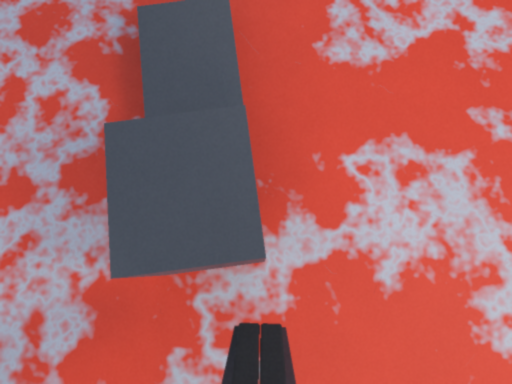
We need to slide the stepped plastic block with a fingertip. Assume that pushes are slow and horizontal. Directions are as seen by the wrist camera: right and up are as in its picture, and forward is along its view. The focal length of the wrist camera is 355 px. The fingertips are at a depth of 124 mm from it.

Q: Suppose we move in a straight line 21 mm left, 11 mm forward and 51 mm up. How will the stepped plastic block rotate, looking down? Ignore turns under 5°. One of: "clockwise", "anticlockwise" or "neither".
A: neither
